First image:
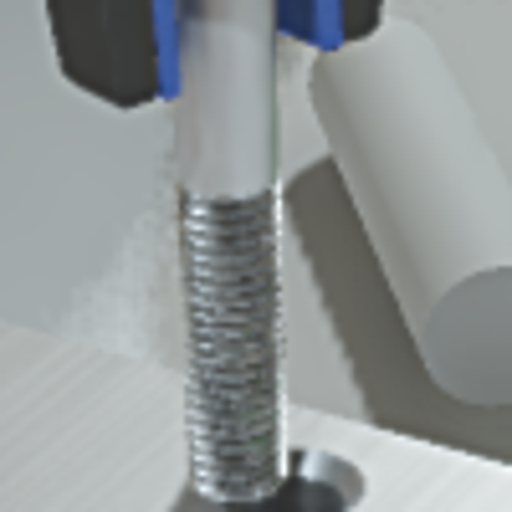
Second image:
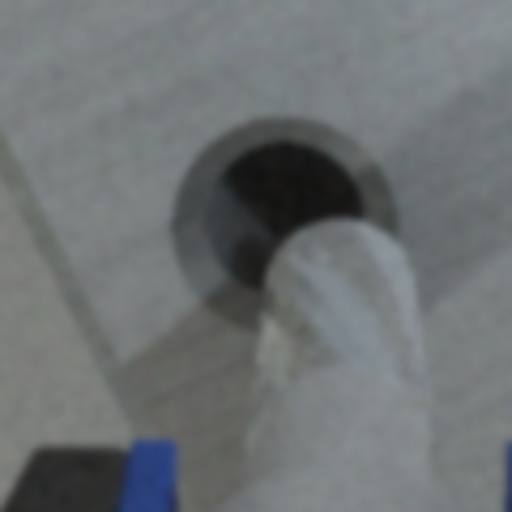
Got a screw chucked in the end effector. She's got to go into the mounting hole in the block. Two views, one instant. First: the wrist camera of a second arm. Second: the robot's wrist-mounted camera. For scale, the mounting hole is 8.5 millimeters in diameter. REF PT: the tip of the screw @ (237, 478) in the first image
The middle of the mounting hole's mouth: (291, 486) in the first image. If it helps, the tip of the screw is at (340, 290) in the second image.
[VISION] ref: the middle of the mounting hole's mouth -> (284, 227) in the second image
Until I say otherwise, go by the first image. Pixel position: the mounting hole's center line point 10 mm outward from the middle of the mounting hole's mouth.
(288, 376)
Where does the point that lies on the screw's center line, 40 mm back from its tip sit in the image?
(222, 13)
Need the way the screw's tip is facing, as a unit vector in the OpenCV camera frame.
[0.02, 0.87, 0.49]
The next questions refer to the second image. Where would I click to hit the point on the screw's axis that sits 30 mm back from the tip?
(341, 486)
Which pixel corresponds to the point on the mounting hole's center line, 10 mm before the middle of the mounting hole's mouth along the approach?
(279, 277)
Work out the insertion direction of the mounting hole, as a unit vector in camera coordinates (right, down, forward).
[0.00, -0.15, 0.99]
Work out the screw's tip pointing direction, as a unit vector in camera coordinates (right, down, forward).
[0.00, -0.14, 0.99]
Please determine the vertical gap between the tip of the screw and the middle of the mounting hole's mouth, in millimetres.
0 mm
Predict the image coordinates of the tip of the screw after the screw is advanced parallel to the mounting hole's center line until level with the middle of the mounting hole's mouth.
(340, 289)
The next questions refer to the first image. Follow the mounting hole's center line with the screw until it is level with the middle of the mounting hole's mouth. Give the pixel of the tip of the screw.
(237, 479)
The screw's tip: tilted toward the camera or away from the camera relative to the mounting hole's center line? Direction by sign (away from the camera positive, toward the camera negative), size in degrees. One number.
0.3
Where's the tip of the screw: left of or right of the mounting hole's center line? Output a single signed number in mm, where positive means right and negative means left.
-4
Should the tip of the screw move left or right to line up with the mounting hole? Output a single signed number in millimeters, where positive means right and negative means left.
4
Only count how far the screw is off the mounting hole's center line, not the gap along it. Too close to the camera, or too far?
Too far.
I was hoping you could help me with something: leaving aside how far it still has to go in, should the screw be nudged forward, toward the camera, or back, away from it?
forward
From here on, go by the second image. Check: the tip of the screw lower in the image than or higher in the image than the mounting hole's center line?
Lower
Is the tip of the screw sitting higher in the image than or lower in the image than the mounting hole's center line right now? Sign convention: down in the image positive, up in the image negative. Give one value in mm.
3
